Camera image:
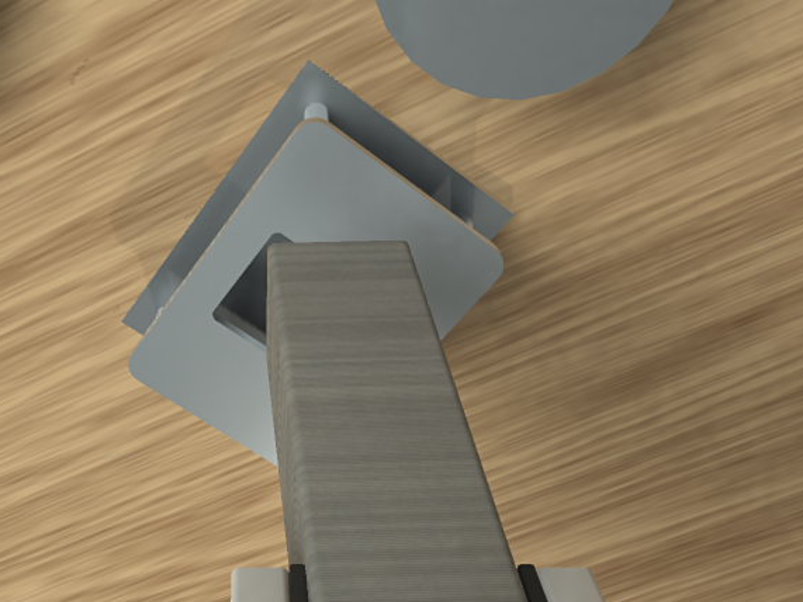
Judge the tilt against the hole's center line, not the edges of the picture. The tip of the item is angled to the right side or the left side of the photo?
It is angled to the left side.
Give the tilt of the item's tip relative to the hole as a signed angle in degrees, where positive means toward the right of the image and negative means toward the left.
-6°
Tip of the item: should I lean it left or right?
Right.
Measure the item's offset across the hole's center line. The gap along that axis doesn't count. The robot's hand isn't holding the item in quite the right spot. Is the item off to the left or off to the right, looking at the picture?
It's off to the right.
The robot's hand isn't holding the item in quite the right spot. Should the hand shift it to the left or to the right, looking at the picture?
It should shift it to the left.
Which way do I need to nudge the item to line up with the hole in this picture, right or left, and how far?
Left, 8.6 mm
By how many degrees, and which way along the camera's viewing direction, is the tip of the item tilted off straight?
4° toward the camera
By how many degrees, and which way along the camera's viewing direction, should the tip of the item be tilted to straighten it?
4° away from the camera
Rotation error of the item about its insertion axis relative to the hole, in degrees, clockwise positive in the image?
-35
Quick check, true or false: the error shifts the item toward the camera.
True
